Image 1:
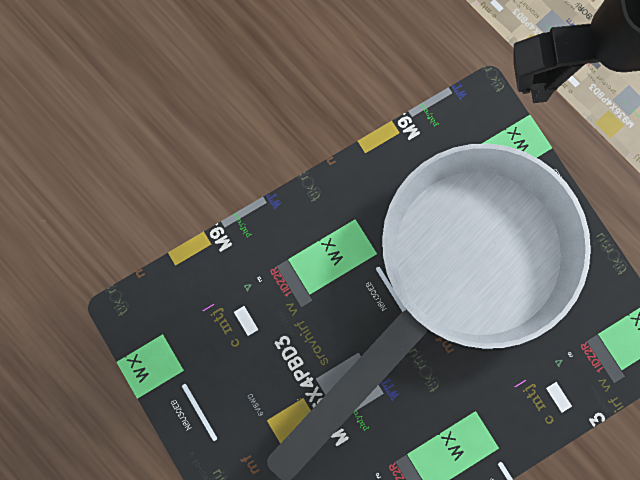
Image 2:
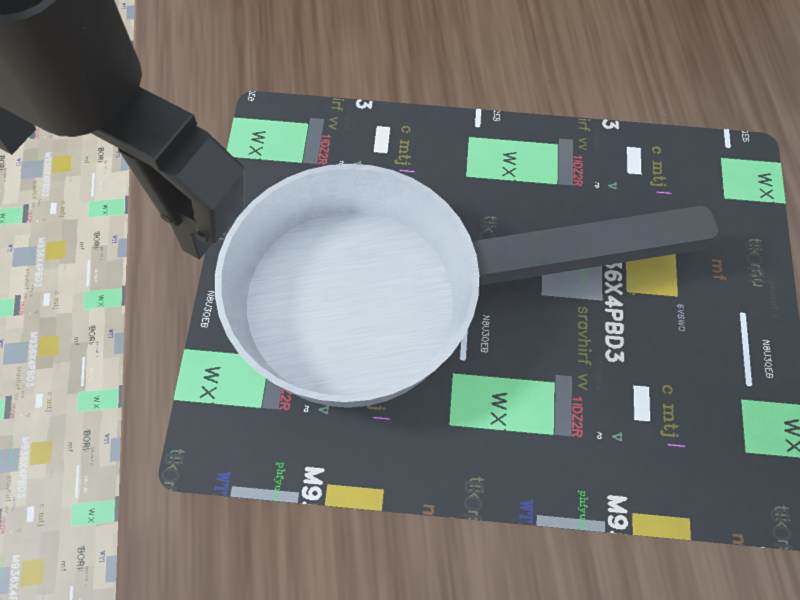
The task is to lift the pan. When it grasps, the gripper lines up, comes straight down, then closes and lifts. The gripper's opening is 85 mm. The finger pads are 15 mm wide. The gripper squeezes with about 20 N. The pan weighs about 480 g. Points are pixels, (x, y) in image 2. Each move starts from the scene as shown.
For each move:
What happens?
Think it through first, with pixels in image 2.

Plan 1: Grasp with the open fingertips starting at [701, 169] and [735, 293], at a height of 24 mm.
Way in: clear.
The fingers overlap it by 10 mm from their tips.
They meet a corner or a slope.
That's too steep for friction to hold.
Answer: It slips out as the fingers close.

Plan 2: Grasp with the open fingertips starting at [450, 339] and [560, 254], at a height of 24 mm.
Way in: a finger hits the pan at [460, 339].
Answer: A finger hits the pan on the way in.
